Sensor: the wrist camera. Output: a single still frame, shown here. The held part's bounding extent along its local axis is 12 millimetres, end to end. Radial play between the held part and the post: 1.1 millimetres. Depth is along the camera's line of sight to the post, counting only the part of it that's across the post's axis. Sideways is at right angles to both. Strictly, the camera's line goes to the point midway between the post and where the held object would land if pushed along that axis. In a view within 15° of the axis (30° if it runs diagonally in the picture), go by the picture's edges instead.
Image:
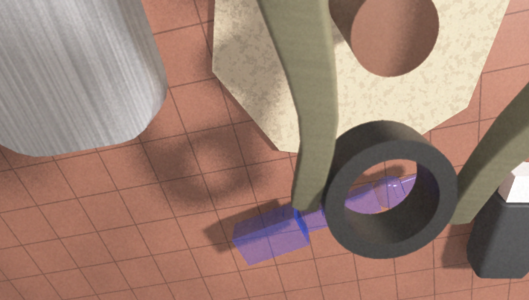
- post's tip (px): (394, 33)
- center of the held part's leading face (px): (375, 177)
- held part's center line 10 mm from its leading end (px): (388, 198)
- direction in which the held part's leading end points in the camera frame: [-0.08, -0.44, 0.89]
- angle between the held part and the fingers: 67 deg
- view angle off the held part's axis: 31 deg
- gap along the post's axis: 4.0 mm
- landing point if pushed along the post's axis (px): (371, 168)
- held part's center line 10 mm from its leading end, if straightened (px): (384, 201)
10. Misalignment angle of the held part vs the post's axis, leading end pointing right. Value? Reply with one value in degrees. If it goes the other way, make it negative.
-6
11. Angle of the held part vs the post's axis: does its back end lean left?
no
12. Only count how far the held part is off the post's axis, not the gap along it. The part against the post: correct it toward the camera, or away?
toward the camera
